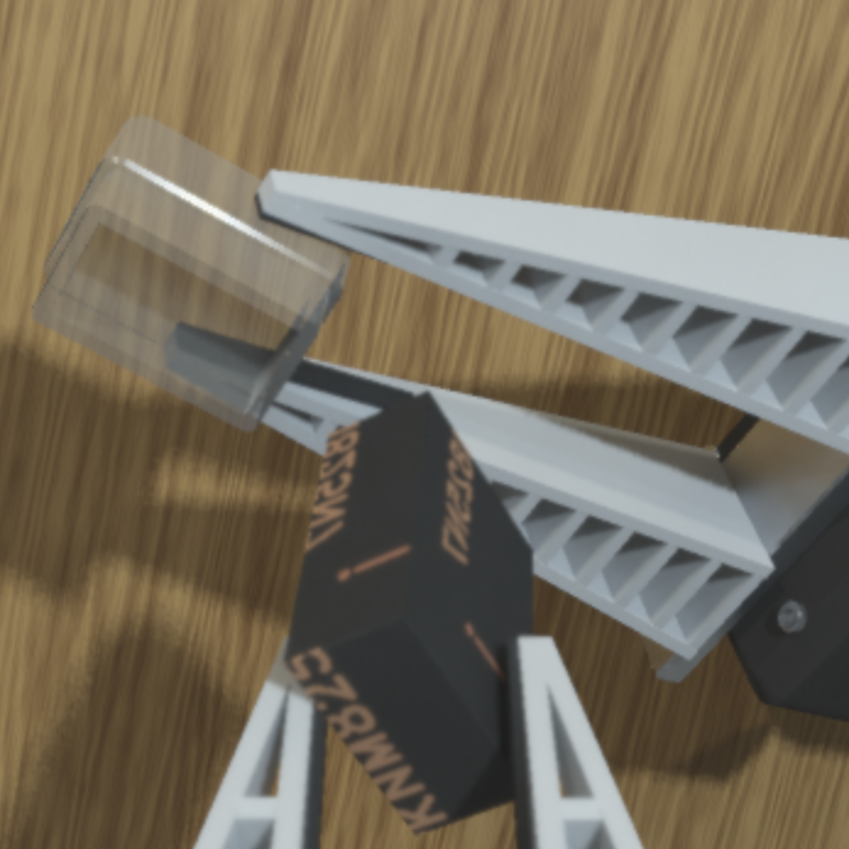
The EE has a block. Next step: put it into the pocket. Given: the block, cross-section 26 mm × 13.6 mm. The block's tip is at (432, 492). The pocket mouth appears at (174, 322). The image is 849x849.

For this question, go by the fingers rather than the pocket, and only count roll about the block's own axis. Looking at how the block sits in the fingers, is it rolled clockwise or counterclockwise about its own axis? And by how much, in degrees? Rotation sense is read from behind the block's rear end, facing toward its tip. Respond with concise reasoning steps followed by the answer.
Across its tip, its midline runs from (383, 512) to (482, 470)
Square in the fingers, that would run from (376, 489) to (489, 494)
So it's rolled about 30° counterclockwise
So: counterclockwise, 30°

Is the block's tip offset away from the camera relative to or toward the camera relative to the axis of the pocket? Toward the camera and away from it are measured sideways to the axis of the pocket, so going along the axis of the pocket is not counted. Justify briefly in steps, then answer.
Tip at (432, 492), pocket at (174, 322)
Gap along the axis ≈ 8.9 mm
Pushed straight in, it lands at (437, 449)
Its miss has a component of 56.6 px away from the camera
Scale that way ≈ 6.8 px/mm
Offset = 56.6 / 6.8 = 8.3 mm
So: away

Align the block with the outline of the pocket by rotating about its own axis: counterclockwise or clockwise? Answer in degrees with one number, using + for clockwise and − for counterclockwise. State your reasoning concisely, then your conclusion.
Across its tip, its midline runs from (383, 512) to (482, 470)
Matched to the pocket, that would run from (404, 530) to (462, 452)
So it's rolled about 30° clockwise
So: -30

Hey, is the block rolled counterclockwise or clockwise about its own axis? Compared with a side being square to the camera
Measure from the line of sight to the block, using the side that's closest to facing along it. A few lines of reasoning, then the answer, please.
Across its tip, its midline runs from (383, 512) to (482, 470)
Square to the camera, that would run from (376, 486) to (489, 497)
So it's rolled about 34° counterclockwise
So: counterclockwise

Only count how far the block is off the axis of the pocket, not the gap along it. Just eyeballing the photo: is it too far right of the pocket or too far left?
It's too far right.

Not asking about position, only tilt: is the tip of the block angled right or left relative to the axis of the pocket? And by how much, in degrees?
left, 1°

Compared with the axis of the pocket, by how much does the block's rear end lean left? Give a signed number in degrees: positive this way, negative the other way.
-1

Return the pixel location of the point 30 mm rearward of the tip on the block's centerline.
(416, 664)

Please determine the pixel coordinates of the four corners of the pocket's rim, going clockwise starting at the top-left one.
(99, 222), (299, 331), (244, 415), (49, 312)

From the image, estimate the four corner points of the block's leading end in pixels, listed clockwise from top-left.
(328, 433), (428, 388), (533, 548), (436, 588)

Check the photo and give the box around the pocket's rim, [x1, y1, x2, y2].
[49, 222, 299, 415]

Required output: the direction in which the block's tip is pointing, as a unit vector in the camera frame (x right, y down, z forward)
[0.06, -0.48, 0.88]
